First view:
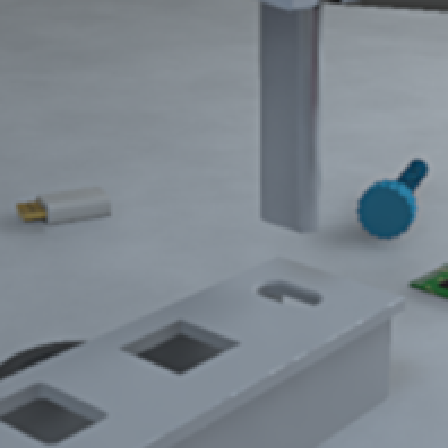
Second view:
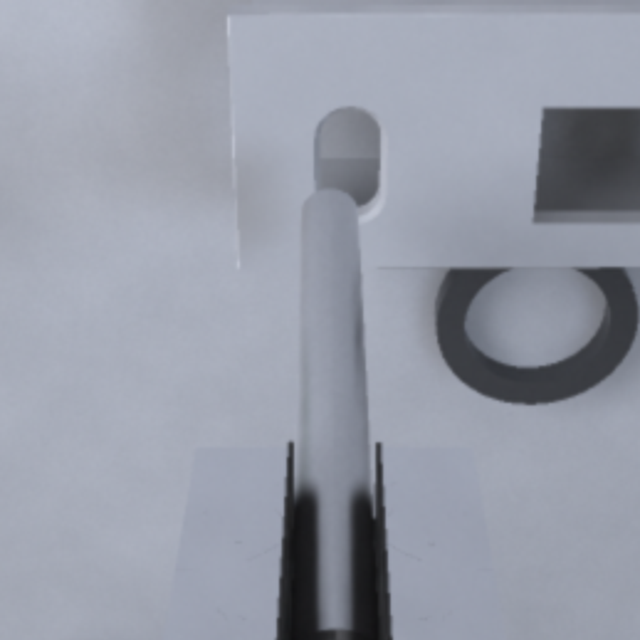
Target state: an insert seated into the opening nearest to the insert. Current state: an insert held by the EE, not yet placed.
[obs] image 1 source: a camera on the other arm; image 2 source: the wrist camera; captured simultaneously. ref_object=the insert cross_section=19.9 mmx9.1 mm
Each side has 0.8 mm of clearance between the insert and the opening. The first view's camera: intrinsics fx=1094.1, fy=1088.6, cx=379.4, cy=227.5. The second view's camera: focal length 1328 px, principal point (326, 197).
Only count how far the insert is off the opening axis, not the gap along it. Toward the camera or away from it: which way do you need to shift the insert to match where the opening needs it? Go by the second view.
Toward

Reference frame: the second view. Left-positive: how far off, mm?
4 mm

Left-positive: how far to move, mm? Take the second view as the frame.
-4 mm

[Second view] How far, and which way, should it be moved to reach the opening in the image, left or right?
4 mm right
